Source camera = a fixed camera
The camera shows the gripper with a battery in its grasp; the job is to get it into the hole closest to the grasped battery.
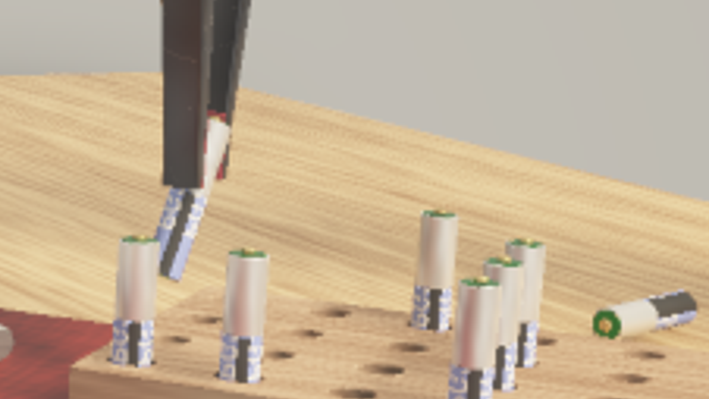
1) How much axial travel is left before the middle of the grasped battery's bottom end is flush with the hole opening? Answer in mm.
17 mm
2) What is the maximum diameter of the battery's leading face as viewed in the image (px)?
37 px
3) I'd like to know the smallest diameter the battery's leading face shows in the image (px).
2 px
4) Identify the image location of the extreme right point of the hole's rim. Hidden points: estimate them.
(189, 339)
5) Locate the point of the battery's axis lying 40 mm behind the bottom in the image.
(208, 135)
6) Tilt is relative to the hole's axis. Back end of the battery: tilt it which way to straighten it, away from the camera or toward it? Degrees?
Toward the camera, 15°
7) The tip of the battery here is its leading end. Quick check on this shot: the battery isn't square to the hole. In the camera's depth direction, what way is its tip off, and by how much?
Toward the camera, 15°
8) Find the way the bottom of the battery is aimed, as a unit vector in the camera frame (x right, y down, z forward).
[-0.32, 0.95, 0.00]
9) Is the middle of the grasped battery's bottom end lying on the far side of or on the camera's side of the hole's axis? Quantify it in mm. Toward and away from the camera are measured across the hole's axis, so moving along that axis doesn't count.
Can't tell exactly from this view: probably between 4 mm to the camera's side and 12 mm to the far side. A closer look or another angle would help.
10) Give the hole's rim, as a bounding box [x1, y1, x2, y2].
[145, 333, 189, 343]
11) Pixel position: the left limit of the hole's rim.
(145, 336)
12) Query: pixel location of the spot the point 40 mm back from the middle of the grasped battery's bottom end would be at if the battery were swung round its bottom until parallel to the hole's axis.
(170, 129)
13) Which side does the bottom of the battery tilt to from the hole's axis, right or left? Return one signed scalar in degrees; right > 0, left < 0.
-15
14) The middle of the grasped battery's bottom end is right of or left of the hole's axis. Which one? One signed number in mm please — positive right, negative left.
-3
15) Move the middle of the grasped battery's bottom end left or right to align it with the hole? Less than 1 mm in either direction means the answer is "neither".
right
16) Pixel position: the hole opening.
(167, 338)
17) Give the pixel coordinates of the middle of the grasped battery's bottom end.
(161, 276)
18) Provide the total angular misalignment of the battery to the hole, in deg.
21°
